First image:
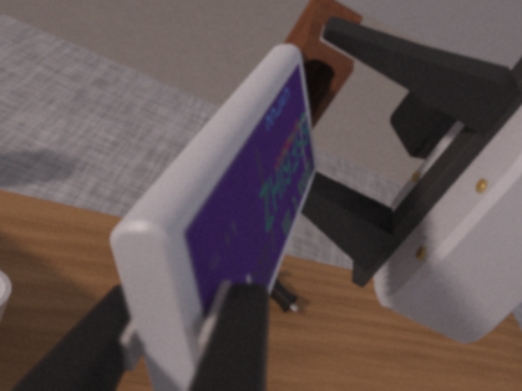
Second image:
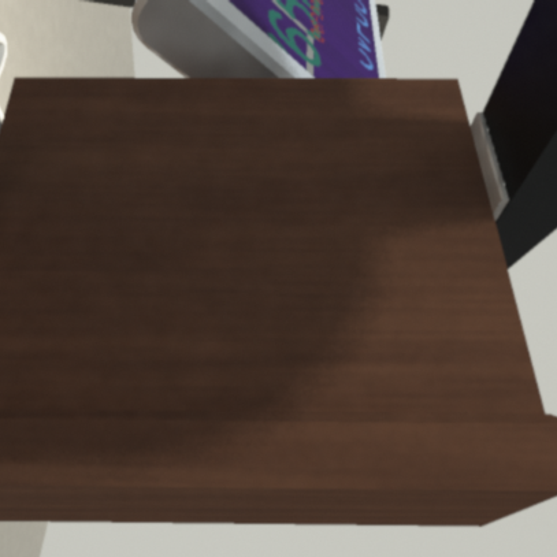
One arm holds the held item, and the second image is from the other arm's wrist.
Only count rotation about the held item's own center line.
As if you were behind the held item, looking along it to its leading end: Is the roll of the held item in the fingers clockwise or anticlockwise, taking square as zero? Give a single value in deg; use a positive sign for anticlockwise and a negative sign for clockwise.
6
